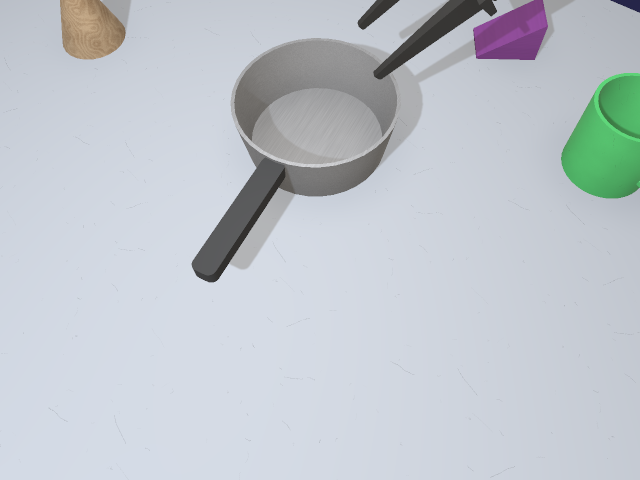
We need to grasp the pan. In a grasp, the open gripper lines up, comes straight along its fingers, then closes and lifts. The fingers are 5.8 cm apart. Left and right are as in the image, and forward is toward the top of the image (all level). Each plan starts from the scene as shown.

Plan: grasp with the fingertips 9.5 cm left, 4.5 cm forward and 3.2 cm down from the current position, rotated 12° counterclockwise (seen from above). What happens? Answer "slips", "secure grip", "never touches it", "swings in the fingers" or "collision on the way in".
never touches it

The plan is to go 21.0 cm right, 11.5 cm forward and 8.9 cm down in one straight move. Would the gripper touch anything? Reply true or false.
true
